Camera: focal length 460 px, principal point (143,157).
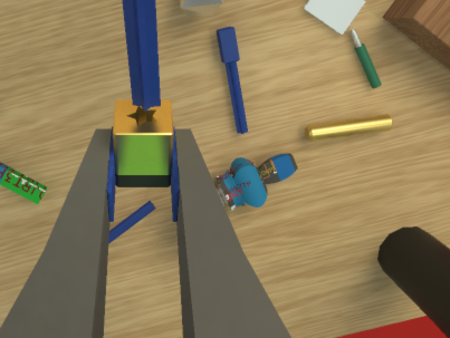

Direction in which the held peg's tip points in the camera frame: [0.07, 0.74, 0.67]
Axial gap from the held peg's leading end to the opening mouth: 0.49 cm
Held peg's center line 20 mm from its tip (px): (143,48)
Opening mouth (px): (143,115)

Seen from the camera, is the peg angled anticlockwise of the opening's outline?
Yes

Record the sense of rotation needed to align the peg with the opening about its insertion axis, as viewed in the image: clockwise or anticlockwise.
clockwise

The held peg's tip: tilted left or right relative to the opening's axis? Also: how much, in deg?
4 degrees right
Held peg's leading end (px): (147,102)
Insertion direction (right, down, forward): [0.00, 0.73, 0.68]
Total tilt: 4 degrees
